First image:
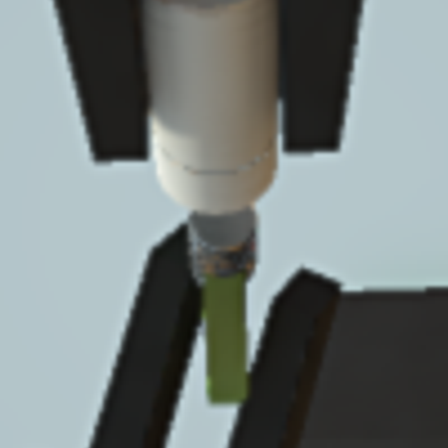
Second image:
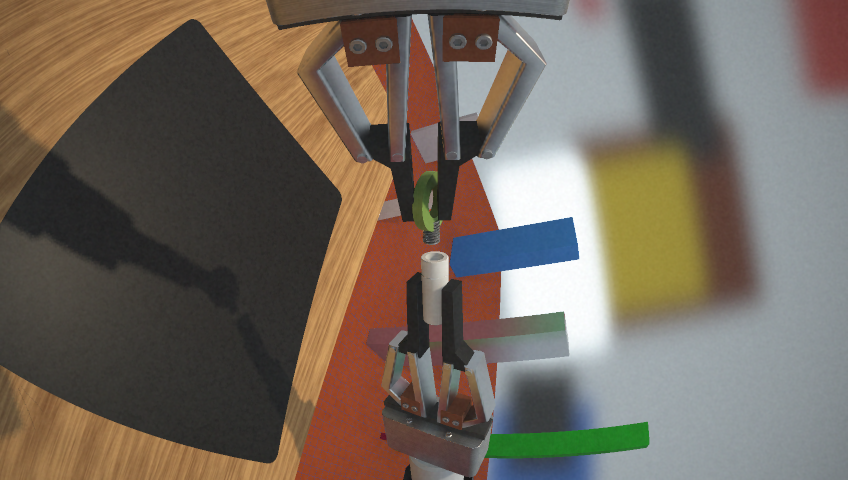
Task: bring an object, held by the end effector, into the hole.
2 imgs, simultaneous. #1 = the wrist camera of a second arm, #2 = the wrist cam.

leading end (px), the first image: (223, 219)
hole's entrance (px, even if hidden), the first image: (217, 163)
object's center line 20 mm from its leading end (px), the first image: (223, 284)
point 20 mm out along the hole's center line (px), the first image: (220, 236)
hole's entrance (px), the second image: (434, 256)
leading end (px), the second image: (431, 241)
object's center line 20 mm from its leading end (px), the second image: (431, 208)
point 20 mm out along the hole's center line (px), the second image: (433, 224)
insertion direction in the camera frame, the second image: [0.03, 0.93, 0.37]
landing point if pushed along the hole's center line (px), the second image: (431, 258)
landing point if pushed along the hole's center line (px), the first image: (221, 180)
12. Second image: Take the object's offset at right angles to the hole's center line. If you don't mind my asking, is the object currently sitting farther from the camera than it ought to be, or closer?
closer
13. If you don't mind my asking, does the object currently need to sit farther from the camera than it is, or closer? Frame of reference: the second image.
farther
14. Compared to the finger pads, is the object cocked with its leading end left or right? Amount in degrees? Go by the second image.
left, 1.3°
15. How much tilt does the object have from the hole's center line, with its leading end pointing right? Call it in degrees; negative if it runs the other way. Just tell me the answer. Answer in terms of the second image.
-1.3
